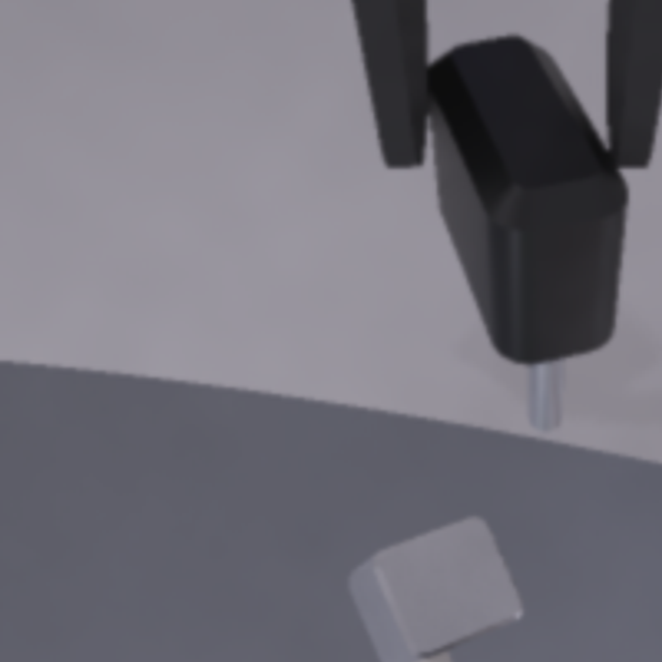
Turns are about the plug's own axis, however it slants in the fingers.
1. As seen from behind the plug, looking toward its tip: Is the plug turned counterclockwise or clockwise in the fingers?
counterclockwise

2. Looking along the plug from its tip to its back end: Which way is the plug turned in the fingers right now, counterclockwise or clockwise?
clockwise

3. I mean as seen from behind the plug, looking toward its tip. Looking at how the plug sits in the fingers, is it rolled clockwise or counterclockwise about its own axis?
counterclockwise

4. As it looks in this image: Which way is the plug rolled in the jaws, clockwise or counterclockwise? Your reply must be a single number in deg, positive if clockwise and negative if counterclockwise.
-17
